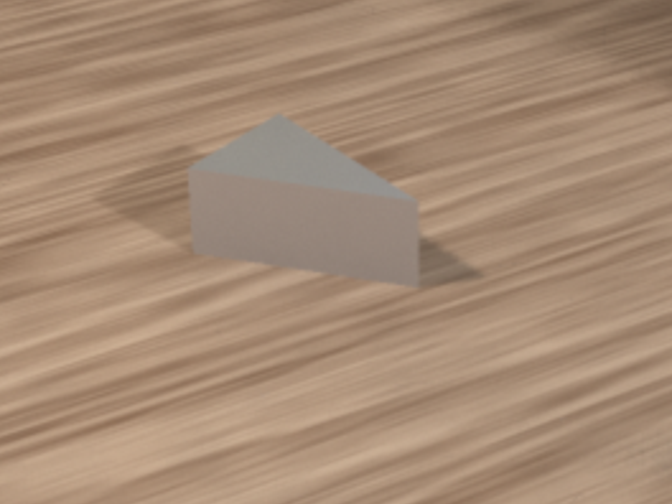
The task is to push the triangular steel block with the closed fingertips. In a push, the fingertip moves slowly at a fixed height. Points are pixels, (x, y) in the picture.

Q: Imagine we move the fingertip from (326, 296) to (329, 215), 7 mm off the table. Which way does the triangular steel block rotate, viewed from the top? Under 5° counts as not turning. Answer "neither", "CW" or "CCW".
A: CCW
